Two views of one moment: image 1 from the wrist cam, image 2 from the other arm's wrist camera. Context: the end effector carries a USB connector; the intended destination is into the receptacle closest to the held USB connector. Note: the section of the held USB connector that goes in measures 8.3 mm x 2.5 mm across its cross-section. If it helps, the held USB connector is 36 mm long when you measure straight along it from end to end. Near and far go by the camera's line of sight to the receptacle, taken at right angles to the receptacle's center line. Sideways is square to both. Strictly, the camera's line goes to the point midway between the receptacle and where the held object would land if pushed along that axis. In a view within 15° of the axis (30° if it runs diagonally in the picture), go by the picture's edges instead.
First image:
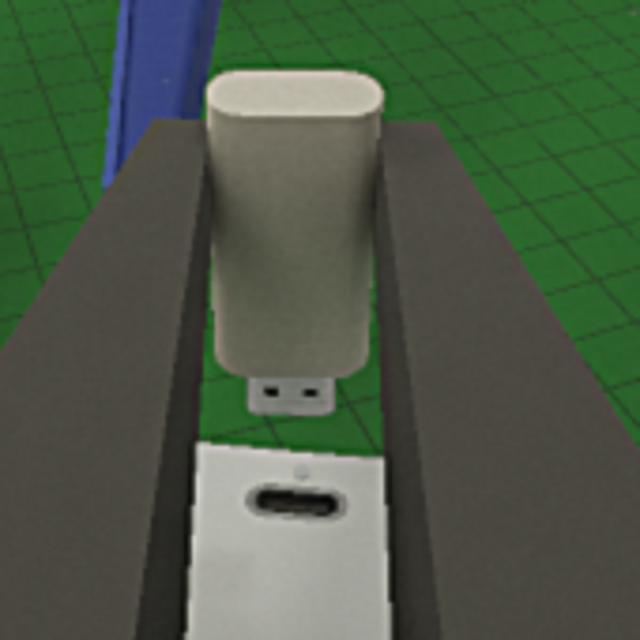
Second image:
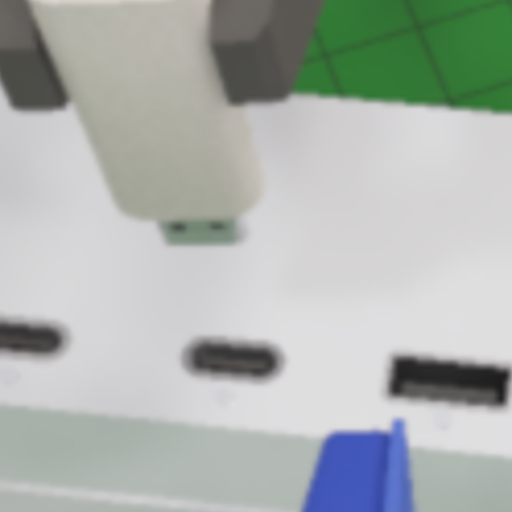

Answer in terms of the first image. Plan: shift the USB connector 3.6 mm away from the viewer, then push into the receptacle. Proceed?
No. Swing the USB connector's top 3° away from the viewer, pivoting on its leading end. Twist it 8° clockwise, as seen from its top. Then make that move, and slide it straight in.
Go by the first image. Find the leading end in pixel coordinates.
(290, 407)
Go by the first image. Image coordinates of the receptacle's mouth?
(296, 502)
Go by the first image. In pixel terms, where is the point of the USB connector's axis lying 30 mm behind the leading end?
(293, 154)
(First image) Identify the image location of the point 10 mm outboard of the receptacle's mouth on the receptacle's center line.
(295, 437)
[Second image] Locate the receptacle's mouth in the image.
(233, 359)
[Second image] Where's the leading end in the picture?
(206, 236)
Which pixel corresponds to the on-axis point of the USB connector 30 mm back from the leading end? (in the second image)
(129, 20)
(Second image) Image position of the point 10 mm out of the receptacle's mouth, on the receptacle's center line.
(215, 310)
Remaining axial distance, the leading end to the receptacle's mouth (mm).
17.6 mm
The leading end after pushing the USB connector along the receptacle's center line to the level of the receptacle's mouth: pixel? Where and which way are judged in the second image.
(237, 329)
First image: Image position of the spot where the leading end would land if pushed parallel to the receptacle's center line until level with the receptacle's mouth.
(293, 527)
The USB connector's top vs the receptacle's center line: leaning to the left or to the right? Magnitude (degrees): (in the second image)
0°
